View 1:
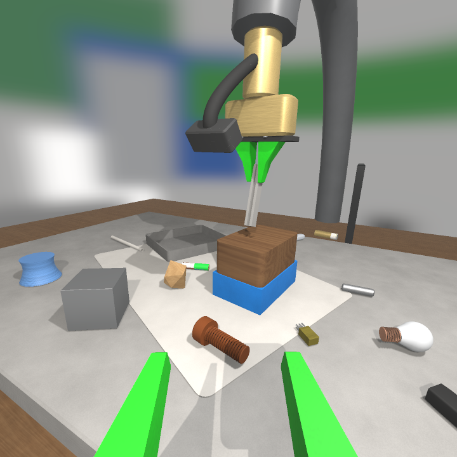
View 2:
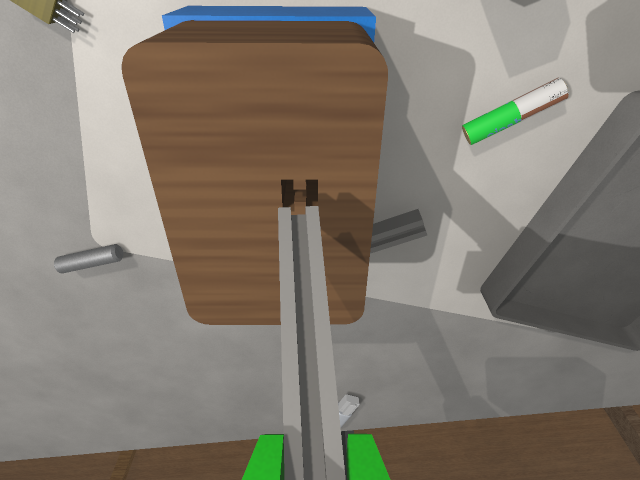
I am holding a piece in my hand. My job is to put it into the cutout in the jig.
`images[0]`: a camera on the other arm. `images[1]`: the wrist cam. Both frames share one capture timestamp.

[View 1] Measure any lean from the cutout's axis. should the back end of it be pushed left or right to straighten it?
left
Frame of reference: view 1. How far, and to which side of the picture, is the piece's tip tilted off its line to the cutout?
6.1° to the left
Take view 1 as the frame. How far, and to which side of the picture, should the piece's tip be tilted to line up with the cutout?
6.1° to the right
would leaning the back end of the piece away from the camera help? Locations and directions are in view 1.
no
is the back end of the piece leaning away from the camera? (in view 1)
yes
